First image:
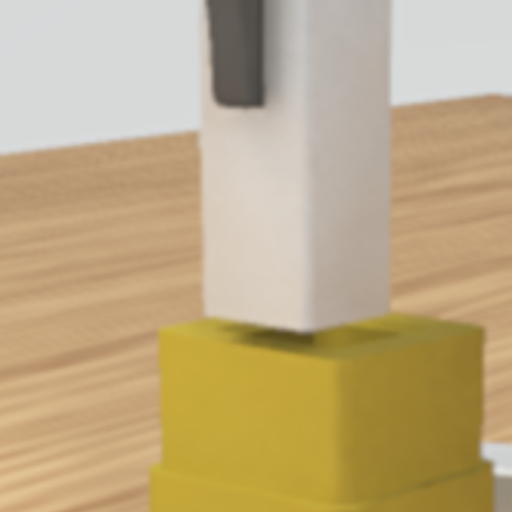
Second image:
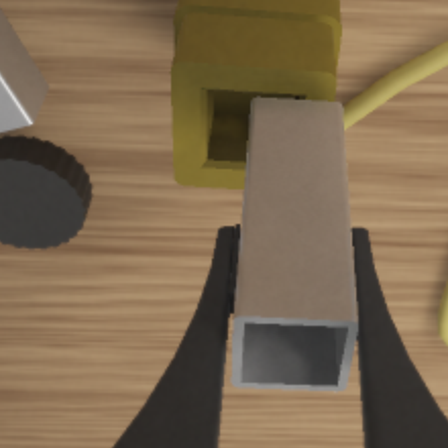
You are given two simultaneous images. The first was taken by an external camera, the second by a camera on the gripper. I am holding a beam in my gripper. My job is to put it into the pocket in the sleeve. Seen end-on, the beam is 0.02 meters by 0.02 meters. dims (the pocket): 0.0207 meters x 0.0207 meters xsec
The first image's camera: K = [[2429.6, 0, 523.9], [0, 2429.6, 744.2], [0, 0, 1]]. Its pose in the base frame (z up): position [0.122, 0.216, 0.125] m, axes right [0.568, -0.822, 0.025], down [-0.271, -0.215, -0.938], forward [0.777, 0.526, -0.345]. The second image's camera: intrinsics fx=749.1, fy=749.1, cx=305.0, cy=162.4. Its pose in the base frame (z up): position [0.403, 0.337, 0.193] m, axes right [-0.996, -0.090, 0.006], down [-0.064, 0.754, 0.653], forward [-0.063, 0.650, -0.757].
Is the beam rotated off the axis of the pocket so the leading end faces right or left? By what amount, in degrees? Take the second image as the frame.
0°
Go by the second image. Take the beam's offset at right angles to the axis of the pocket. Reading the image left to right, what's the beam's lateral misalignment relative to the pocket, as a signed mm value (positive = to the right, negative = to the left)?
+10 mm
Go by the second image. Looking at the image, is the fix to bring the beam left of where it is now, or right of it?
The fix is to bring it left.
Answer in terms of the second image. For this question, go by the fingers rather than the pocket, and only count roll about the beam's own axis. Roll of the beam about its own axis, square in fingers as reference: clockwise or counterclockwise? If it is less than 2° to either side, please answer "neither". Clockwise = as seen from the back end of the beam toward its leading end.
clockwise
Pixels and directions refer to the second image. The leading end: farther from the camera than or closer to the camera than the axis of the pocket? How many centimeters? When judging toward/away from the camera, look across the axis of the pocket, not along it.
0.3 cm closer
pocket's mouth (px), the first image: [323, 328]
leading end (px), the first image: [297, 313]
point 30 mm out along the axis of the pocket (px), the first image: [322, 122]
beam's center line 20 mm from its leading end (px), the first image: [296, 173]
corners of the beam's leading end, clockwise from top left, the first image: [199, 314], [287, 296], [394, 312], [308, 331]
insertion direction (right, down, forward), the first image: [-0.02, 0.94, 0.34]
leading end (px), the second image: [294, 135]
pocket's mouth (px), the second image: [251, 132]
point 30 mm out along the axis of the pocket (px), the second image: [244, 225]
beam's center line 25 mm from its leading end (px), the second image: [293, 213]
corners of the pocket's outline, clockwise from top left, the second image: [206, 93], [299, 99], [292, 169], [206, 163]
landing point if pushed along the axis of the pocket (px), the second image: [294, 124]
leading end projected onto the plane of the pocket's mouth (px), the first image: [298, 340]
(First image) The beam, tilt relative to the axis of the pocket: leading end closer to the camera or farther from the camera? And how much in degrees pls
0°
